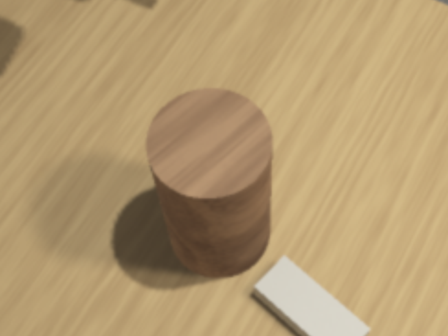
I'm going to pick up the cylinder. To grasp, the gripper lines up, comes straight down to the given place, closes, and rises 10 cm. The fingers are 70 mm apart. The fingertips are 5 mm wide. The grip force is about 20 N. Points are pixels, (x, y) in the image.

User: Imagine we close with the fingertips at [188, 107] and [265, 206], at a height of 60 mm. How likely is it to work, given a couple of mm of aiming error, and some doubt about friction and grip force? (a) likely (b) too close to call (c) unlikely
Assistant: b
